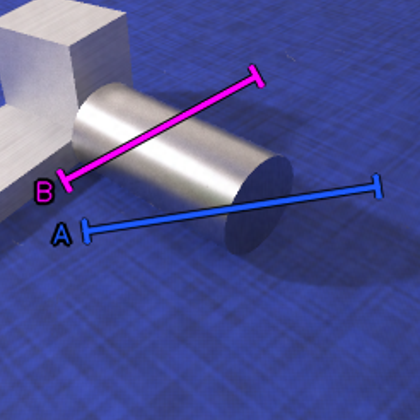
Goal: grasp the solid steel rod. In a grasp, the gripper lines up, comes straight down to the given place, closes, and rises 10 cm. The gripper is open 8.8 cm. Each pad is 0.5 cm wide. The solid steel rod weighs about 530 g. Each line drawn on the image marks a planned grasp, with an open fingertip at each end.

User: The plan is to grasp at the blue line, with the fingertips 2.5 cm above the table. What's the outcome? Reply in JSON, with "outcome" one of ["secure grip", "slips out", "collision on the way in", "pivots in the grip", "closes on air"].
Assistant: {"outcome": "slips out"}
